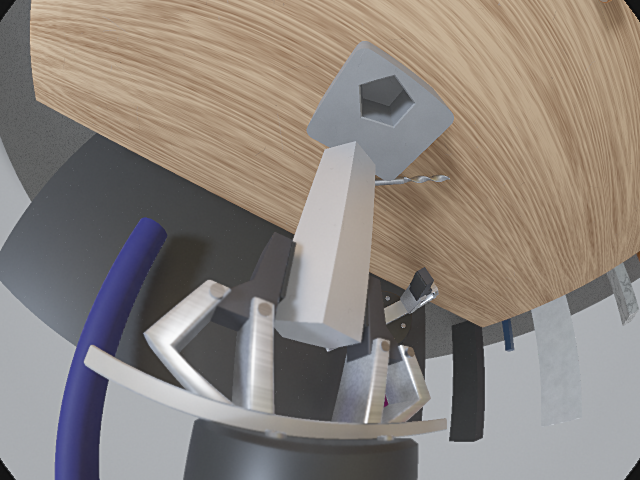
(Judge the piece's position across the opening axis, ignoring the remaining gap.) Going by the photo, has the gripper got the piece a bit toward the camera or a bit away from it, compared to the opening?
A bit away from the camera, 34.6 mm.
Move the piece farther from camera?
No
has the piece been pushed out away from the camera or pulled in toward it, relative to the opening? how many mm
pushed out away from the camera, 34.6 mm
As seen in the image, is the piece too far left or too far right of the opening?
Too far left
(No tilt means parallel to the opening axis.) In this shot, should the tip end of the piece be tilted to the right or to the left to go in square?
It should be tilted to the left.
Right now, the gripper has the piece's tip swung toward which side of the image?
Right
